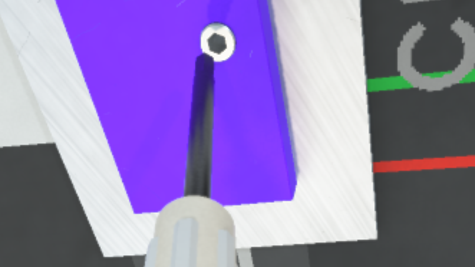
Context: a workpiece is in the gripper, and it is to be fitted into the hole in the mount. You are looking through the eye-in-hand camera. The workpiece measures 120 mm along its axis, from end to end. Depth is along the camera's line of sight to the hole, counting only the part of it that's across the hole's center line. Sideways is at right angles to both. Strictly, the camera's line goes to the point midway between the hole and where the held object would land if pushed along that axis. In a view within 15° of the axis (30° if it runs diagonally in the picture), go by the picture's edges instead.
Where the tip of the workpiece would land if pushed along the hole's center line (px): x=214, y=43
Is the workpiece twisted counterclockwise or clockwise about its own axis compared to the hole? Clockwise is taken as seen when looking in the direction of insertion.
Clockwise
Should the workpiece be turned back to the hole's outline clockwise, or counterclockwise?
counterclockwise
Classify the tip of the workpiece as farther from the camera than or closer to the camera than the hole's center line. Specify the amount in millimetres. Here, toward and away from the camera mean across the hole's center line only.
Farther, 0.3 mm
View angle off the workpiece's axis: 22°
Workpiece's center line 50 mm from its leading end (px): x=198, y=178
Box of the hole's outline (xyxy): [207, 32, 227, 54]
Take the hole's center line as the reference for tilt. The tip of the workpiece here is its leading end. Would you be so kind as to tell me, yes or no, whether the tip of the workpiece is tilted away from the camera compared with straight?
Yes
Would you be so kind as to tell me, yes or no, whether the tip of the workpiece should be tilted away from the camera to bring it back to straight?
No
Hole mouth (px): x=217, y=43
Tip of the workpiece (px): x=205, y=62
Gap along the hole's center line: 10.4 mm
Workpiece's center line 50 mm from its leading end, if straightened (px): x=144, y=181
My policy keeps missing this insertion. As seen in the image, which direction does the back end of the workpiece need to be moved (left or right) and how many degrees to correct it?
Left, 9 degrees
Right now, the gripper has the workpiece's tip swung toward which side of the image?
Left
